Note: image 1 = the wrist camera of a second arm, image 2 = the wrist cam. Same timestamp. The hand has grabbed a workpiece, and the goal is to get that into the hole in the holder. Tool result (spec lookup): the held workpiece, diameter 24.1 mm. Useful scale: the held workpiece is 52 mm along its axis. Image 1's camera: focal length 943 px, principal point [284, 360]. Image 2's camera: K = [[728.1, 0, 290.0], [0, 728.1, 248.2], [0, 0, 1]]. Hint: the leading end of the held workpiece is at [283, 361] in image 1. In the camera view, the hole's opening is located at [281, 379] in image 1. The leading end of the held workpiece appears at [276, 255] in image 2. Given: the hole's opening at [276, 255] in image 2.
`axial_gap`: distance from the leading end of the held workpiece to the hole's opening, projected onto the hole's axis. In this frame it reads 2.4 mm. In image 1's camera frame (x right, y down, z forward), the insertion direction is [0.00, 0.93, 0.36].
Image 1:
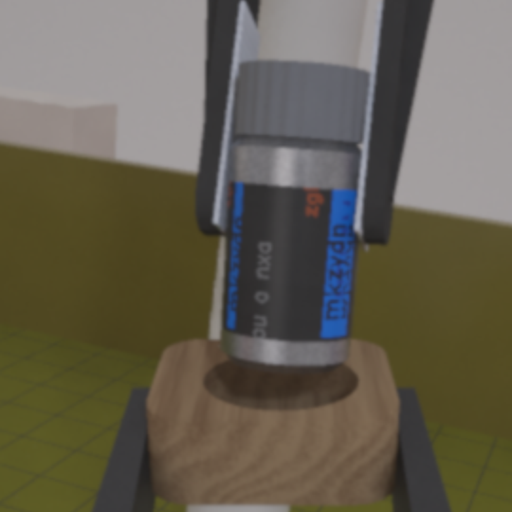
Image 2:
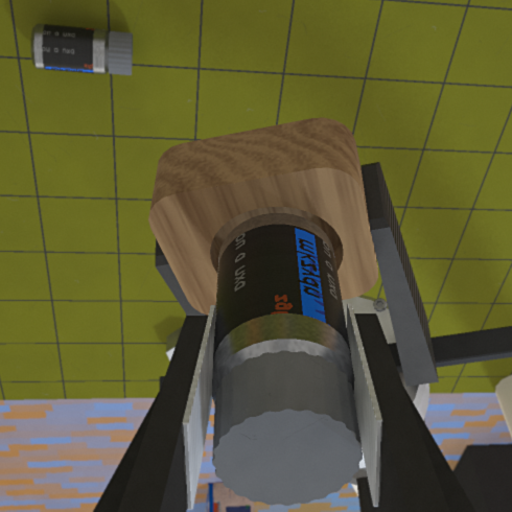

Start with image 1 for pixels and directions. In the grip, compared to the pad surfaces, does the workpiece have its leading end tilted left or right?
left

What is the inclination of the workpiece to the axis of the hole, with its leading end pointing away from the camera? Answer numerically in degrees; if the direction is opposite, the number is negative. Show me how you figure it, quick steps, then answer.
If it were straight, the workpiece would be seen about 69° from end-on
It's seen about 79° from end-on
Its back end leans 79 - 69 = 10° away from the camera, so its leading end points toward the camera
Answer: -10

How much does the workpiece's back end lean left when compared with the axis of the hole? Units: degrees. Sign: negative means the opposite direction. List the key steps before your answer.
Leading end at [283, 361]
50 mm back along its center line: [304, 82]
If it were straight, that would be at [283, 81]
The difference has a component of 20.9 px right
At about 5.86 px/mm, that's 20.9 / 5.86 = 3.6 mm
Its back end leans asin(3.6 / 50) = 4° that way, so its leading end points left
Answer: -4

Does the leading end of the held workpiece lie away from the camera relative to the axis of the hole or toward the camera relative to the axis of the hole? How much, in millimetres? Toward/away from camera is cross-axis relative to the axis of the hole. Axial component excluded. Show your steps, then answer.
Image 1: leading end at [283, 361], hole at [281, 379]
Image 2: leading end at [276, 255], hole at [276, 255]
Let g be the gap along the axis, d the offset away from image 1's camera, and s the offset to the right in image 1
s ≈ 0.5 mm
In image 1 it looks 3.2 mm out along the axis: 0.93 g + 0.38 d = 3.2
In image 2 it looks 0.0 mm out along the axis: 0.73 g - 0.67 d - 0.16 s = 0.0
Solving: g = 2.4 mm, d = 2.5 mm
Answer: away, 2.5 mm
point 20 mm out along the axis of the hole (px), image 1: [280, 274]
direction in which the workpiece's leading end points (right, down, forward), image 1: [-0.07, 0.98, 0.20]
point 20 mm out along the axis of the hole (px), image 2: [277, 329]
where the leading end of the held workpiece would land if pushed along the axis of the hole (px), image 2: [276, 247]
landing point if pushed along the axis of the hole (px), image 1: [283, 374]
